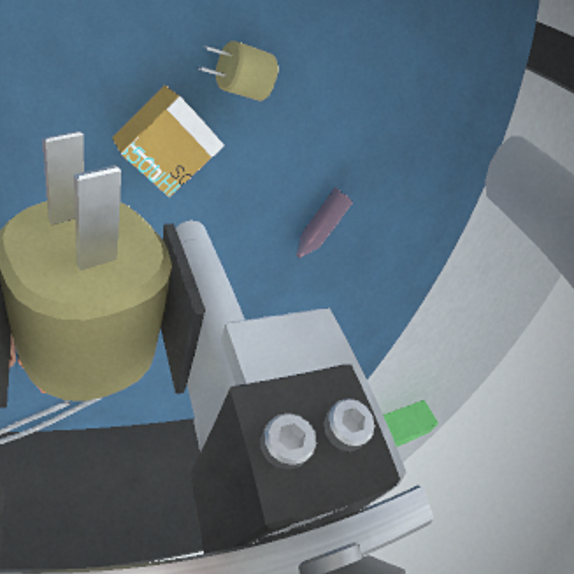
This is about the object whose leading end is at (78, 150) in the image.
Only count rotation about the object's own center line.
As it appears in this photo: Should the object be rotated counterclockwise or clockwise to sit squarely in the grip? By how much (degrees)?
Clockwise, 20°

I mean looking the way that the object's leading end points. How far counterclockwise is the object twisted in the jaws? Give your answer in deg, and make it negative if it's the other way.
-20

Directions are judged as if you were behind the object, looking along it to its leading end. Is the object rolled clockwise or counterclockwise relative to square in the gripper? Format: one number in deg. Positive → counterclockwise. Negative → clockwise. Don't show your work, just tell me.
-20
